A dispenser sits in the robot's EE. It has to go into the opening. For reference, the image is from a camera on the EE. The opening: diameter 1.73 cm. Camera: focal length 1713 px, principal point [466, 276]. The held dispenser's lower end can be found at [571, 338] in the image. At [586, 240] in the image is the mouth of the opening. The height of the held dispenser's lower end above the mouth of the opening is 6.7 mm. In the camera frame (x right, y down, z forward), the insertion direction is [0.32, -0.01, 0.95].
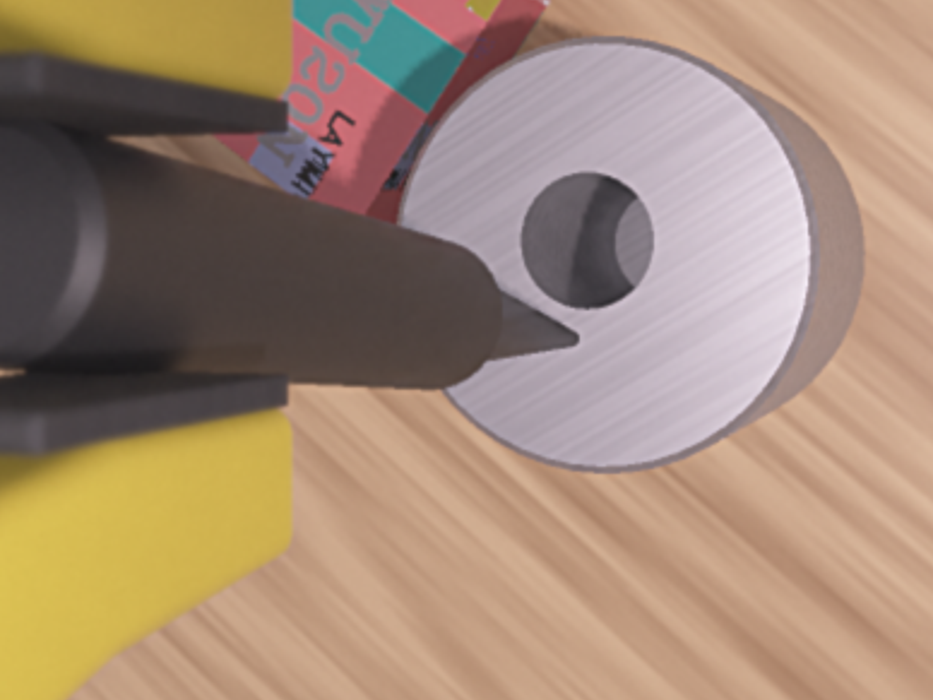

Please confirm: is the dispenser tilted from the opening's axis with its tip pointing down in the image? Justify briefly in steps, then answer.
Tip at [571, 338]
50 mm back along its center line: [433, 315]
If it were straight, that would be at [430, 363]
The difference has a component of 48.3 px up in the image
At about 10.65 px/mm, that's 48.3 / 10.65 = 4.5 mm
Its rear end leans asin(4.5 / 50) = 5° that way, so its tip points down in the image
Answer: yes

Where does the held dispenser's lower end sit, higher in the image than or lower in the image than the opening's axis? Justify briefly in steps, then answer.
Tip at [571, 338], opening at [586, 240]
Gap along the axis ≈ 6.7 mm
Pushed straight in, it lands at [585, 336]
Its miss has a component of 95.3 px down in the image
Scale that way ≈ 7.99 px/mm
Offset = 95.3 / 7.99 = 11.9 mm
Answer: lower

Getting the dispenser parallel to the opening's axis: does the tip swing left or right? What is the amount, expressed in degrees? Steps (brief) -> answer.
Tip at [571, 338]
50 mm back along its center line: [433, 315]
If it were straight, that would be at [430, 363]
The difference has a component of 2.2 px right
At about 10.01 px/mm, that's 2.2 / 10.01 = 0.2 mm
Its rear end leans asin(0.2 / 50) = 0° that way
Answer: 0 degrees
